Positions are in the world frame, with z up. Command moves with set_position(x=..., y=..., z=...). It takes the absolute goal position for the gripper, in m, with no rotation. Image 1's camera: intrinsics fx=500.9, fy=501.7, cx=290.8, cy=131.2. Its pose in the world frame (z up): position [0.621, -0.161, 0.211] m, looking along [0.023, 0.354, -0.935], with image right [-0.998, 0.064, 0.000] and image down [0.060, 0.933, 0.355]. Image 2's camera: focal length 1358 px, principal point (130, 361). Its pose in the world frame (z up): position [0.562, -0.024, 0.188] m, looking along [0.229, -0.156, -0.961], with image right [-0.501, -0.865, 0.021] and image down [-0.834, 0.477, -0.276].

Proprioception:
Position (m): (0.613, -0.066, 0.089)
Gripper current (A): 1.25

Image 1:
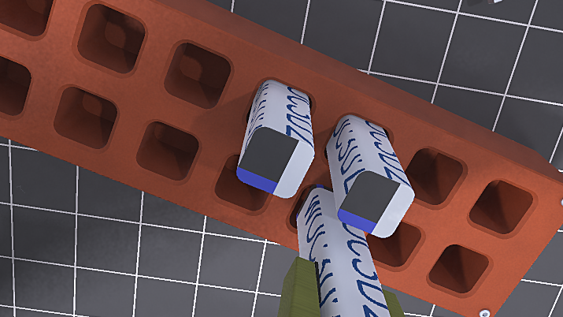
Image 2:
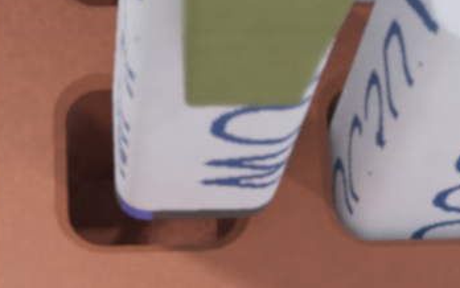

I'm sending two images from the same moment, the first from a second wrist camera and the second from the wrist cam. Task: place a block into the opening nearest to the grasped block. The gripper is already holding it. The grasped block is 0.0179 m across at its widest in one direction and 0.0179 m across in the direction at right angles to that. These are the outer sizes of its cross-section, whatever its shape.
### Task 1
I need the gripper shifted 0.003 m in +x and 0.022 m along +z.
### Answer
set_position(x=0.616, y=-0.066, z=0.111)

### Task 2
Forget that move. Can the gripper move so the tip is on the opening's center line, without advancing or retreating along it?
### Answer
set_position(x=0.615, y=-0.062, z=0.089)

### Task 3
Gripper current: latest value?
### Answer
1.25 A
